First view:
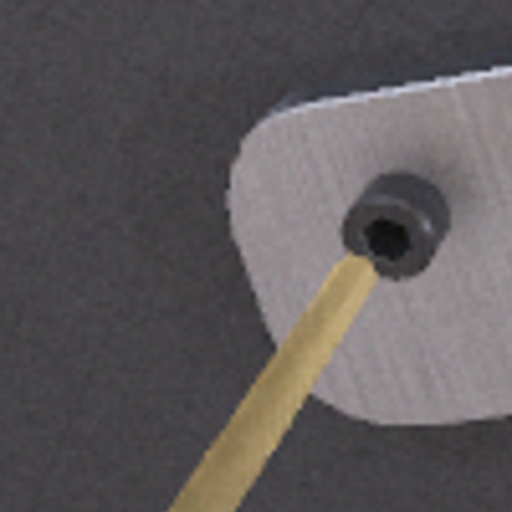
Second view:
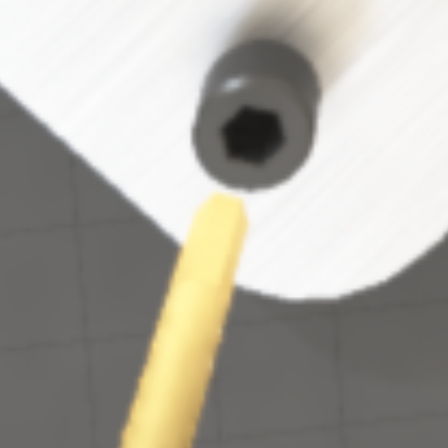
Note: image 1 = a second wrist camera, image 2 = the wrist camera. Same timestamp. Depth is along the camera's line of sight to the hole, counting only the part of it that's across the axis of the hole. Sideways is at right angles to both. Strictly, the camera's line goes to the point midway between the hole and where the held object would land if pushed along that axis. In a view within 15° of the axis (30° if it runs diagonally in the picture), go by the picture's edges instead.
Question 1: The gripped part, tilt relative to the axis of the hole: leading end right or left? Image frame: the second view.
Right
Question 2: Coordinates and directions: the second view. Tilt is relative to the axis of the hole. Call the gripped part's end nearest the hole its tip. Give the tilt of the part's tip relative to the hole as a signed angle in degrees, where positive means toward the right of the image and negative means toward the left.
+3°
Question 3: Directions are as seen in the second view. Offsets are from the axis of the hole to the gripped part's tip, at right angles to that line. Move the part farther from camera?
No
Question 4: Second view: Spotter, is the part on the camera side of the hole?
No
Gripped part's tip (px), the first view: (356, 271)
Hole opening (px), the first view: (386, 240)
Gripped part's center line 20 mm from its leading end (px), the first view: (281, 389)
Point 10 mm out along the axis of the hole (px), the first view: (350, 296)
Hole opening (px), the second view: (253, 137)
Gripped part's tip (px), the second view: (222, 215)
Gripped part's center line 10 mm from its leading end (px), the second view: (195, 309)
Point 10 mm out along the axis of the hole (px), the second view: (237, 222)
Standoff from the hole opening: 8.1 mm
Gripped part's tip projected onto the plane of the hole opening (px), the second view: (236, 147)
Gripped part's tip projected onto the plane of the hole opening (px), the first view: (385, 227)
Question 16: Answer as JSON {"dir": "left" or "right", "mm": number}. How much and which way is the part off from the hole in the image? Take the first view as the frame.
{"dir": "left", "mm": 0.7}
